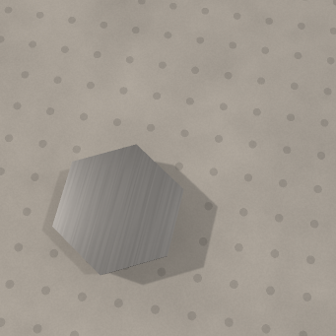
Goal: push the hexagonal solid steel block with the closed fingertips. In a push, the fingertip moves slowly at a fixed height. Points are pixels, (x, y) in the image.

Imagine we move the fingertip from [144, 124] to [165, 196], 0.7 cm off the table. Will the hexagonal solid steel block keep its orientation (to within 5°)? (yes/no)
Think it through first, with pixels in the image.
In the image, it goes mostly down.
The center of mass is at [122, 211].
The push's line passes right of the center of mass.
Pushing down, right of the center of mass, turns it clockwise.
Answer: no
